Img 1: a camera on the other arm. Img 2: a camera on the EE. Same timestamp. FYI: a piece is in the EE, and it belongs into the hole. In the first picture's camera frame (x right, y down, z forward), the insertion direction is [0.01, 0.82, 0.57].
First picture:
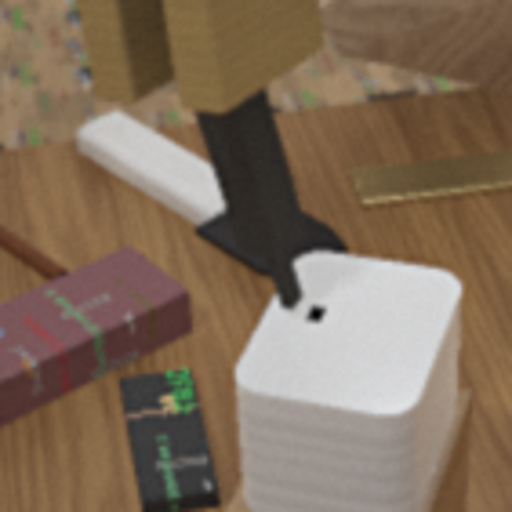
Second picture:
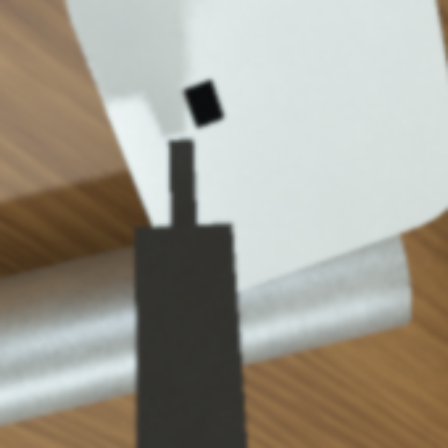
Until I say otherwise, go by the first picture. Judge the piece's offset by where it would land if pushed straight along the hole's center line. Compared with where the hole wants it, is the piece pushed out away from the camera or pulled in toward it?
Pulled in
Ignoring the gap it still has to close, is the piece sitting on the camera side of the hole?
Yes
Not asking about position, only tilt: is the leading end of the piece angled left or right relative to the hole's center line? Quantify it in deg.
Right, 12°
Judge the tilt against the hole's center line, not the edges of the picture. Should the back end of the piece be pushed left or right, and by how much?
Right, 12°
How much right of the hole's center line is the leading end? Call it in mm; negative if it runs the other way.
-3.7
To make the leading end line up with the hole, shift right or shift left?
Right
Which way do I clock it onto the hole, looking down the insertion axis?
Counterclockwise
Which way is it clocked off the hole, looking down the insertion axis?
Clockwise
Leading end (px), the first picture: (292, 302)
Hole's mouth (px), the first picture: (316, 314)
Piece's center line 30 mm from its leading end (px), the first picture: (245, 148)
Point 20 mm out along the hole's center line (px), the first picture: (313, 210)
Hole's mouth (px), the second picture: (204, 104)
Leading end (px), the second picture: (181, 155)
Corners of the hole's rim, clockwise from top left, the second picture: (181, 89), (212, 77), (225, 119), (195, 130)
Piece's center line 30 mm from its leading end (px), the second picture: (192, 432)
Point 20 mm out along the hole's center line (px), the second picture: (256, 244)
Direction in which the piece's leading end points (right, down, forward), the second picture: [-0.02, -0.80, 0.60]
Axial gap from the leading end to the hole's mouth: 3.1 mm
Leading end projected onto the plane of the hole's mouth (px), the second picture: (175, 135)
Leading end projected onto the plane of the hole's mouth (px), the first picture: (293, 318)
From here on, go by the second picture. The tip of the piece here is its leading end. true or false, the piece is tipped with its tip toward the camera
true
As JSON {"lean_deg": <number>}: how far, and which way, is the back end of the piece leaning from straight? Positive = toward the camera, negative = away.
{"lean_deg": -4}
